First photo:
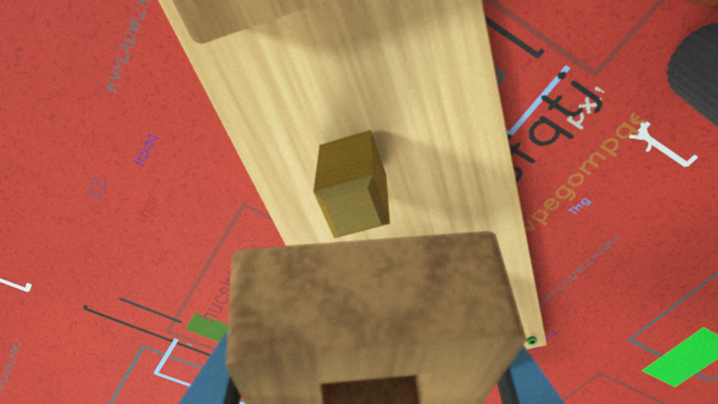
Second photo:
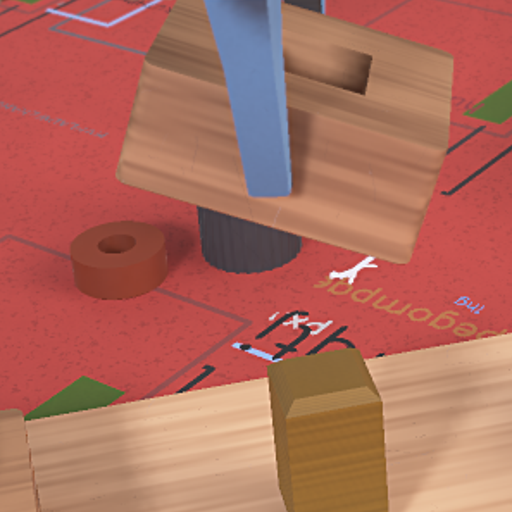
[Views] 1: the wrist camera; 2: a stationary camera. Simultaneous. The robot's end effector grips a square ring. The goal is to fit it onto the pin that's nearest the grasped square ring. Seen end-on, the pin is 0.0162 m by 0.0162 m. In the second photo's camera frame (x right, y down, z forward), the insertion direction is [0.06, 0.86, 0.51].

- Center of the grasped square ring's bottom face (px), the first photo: (363, 299)
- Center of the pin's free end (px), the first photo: (352, 212)
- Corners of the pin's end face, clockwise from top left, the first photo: (322, 200), (367, 187), (381, 224), (338, 235)
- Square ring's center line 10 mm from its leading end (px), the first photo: (368, 347)
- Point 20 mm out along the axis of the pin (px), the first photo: (351, 262)
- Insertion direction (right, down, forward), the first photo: [0.00, -0.57, 0.82]
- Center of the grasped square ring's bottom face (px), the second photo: (278, 167)
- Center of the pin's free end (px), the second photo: (322, 373)
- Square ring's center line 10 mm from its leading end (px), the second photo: (294, 110)
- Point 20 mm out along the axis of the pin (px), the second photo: (314, 269)
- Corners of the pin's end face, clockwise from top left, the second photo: (279, 360), (349, 347), (366, 386), (294, 399)
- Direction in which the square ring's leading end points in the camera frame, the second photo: [-0.28, 0.86, 0.43]
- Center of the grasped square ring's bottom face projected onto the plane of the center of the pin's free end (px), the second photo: (295, 364)
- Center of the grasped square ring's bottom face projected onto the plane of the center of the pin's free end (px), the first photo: (362, 197)

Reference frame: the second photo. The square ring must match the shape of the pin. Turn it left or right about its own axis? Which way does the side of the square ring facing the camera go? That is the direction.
Right

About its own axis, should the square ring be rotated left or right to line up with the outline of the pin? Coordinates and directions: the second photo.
Right

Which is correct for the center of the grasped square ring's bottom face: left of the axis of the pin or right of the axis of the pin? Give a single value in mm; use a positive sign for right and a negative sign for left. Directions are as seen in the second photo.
-4

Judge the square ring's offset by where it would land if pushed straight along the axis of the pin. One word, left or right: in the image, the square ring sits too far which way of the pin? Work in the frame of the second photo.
left

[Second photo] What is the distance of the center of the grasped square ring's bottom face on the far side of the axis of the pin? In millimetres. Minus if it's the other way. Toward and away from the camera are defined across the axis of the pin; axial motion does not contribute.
3

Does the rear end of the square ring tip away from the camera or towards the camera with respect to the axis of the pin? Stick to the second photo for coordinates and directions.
Away

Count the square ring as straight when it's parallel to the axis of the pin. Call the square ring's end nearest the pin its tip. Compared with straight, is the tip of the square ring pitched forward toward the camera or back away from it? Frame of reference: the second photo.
The tip is pitched forward toward the camera.

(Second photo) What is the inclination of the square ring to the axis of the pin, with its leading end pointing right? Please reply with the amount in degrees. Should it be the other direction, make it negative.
-20

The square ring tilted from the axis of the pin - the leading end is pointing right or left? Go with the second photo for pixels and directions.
Left
